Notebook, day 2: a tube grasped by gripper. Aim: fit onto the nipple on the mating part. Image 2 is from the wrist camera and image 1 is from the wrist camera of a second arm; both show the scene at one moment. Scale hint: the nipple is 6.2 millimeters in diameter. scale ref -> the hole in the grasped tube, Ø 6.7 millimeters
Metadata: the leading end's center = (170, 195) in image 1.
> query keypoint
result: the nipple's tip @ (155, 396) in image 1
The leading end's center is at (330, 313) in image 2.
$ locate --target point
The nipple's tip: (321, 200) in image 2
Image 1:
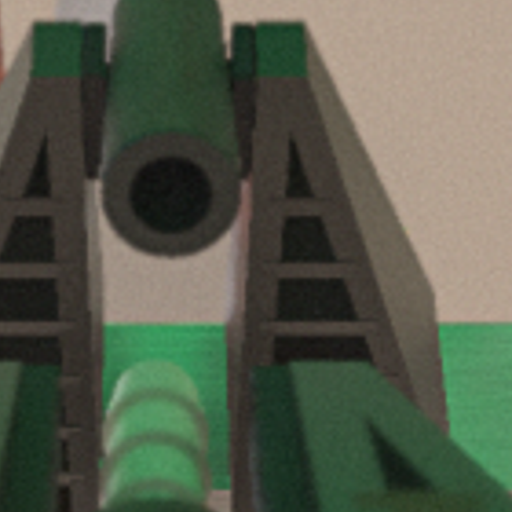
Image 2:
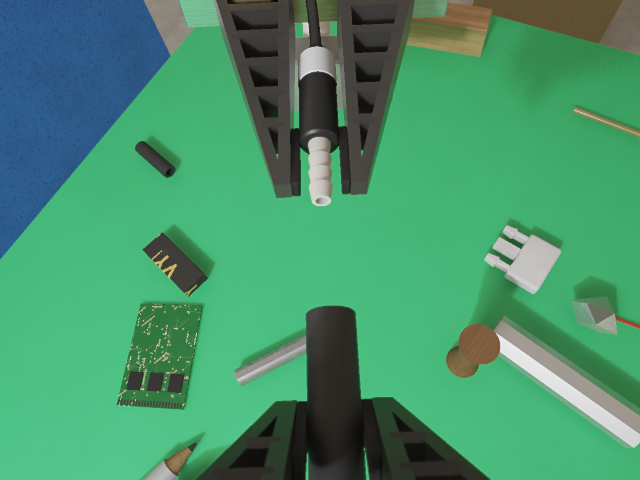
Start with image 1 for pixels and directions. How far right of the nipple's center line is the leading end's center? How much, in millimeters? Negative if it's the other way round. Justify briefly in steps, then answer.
Leading end at (170, 195), nipple at (155, 396)
Gap along the axis ≈ 30.0 mm
Pushed straight on, it lands at (175, 396)
Its miss has a component of 19.7 px right
Scale that way ≈ 16.41 px/mm
Offset = 19.7 / 16.41 = 1.2 mm
Answer: 1.2
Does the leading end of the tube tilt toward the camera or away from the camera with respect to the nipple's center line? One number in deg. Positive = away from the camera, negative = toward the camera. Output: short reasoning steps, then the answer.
Leading end at (170, 195)
30 mm back along its center line: (168, 53)
If it were straight, that would be at (168, 66)
The difference has a component of 13.0 px toward the camera
At about 10.03 px/mm, that's 13.0 / 10.03 = 1.3 mm
Its rear end leans asin(1.3 / 30) = 2° that way, so its leading end points away from the camera
Answer: 2
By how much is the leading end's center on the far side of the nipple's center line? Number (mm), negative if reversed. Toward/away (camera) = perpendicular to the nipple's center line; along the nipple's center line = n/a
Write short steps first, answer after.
Image 1: leading end at (170, 195), nipple at (155, 396)
Image 2: leading end at (330, 313), nipple at (321, 200)
Let g be the gap along the axis, d the offset away from image 1's camera, and s the offset to the right in image 1
s ≈ 1.2 mm
In image 1 it looks 14.9 mm out along the axis: 0.49 g - 0.87 d + 0.01 s = 14.9
In image 2 it looks 24.9 mm out along the axis: 0.83 g - 0.56 d = 24.9
Solving: g = 29.8 mm, d = -0.3 mm
Answer: -0.3
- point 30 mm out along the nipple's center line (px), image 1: (155, 195)
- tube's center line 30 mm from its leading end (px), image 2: (336, 461)
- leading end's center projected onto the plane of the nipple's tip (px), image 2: (326, 200)
